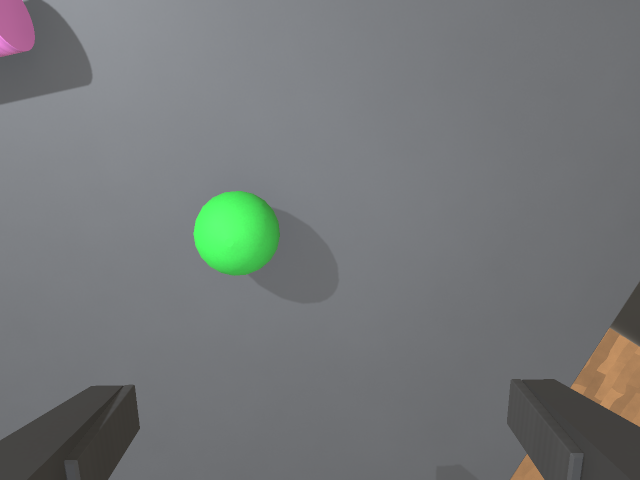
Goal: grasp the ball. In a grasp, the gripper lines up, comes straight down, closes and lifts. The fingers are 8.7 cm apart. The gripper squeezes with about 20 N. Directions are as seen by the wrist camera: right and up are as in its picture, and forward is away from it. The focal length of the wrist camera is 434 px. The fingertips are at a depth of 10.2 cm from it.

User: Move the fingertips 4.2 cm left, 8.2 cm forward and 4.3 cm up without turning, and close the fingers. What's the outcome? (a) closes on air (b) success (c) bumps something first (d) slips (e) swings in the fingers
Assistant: b

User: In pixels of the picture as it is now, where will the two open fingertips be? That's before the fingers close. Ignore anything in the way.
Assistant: (120, 229) and (325, 226)

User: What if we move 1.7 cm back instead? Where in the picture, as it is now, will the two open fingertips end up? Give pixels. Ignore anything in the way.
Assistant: (101, 440) and (546, 433)

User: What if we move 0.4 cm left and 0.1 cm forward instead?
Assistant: (121, 404) and (486, 398)
